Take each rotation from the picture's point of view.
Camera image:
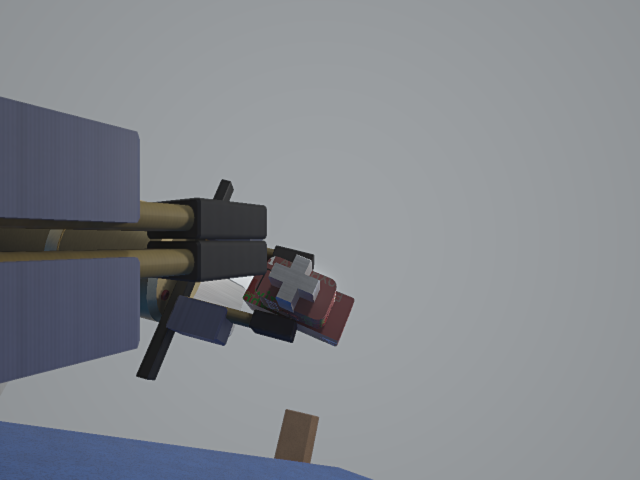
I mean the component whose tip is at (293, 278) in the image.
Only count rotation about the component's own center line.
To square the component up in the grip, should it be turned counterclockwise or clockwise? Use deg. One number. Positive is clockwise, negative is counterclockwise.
-9
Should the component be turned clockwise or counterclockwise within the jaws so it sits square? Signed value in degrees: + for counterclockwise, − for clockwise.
9
